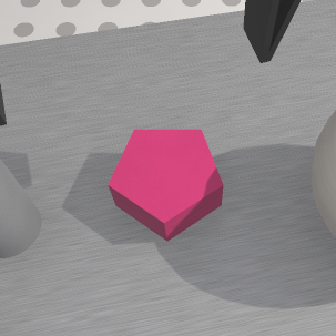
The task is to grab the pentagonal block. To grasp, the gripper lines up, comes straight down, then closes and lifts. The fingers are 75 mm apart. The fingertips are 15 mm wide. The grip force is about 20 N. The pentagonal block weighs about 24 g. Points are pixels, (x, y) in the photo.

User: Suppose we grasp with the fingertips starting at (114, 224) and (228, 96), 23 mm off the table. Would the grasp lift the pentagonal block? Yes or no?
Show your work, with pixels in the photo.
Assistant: Way in: clear.
Between the pads: nothing. They close 4 mm short of it.
Answer: No
